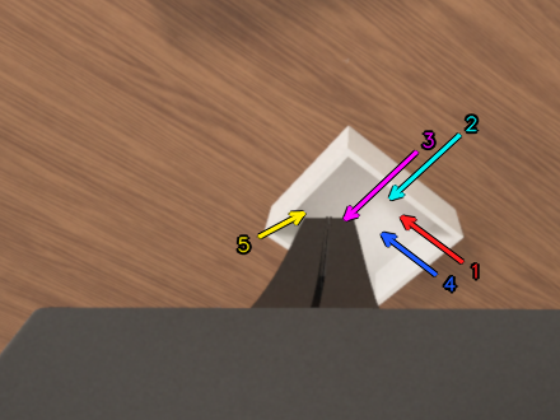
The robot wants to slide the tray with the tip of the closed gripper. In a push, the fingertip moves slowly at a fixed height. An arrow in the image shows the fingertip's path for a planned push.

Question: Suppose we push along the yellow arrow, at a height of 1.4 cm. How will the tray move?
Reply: It slides, and turns clockwise by about 20° (seen from above).
